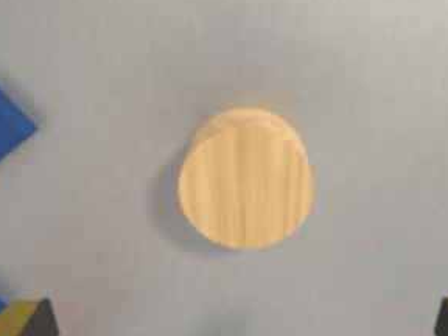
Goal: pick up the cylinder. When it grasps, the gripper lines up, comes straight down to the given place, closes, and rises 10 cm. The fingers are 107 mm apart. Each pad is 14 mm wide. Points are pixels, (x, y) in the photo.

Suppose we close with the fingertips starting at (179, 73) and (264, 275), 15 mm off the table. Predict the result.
It's held firmly, and lifts cleanly.
